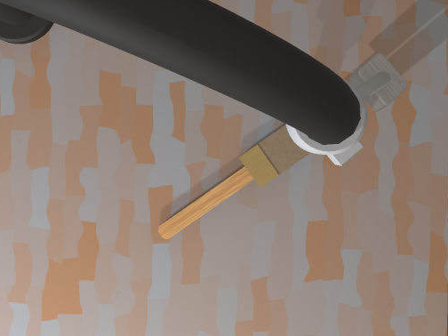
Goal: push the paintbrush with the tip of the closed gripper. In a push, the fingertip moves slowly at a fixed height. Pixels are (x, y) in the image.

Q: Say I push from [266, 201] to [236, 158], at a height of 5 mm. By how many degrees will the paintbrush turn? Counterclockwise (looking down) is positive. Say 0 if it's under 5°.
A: 27
